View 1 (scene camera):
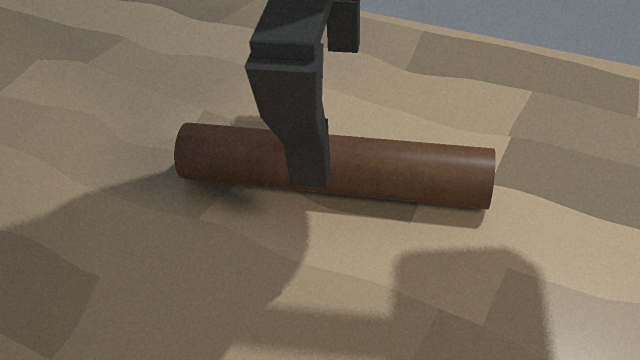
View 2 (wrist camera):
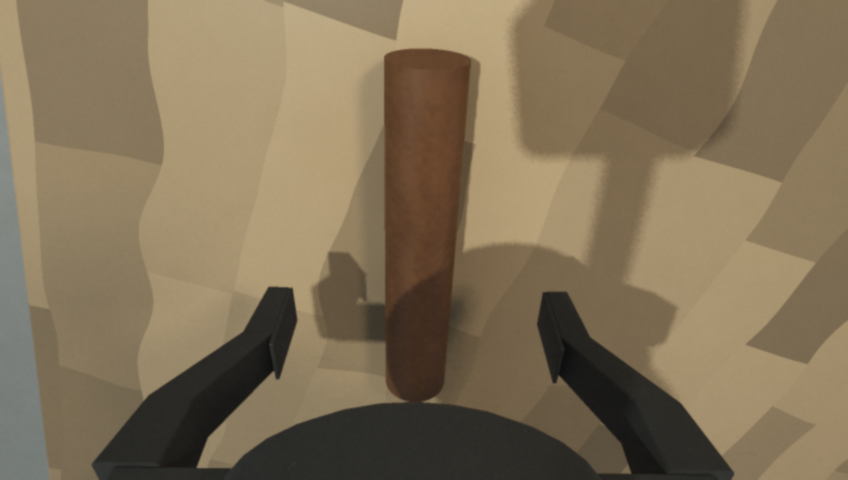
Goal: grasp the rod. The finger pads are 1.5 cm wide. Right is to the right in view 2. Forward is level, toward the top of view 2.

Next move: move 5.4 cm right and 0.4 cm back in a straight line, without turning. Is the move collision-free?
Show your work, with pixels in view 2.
Path of the gripper's tip: (417, 306) to (572, 314)
Height above the table: 4.9 cm to 4.9 cm
Nothing is in the way.
Answer: Yes
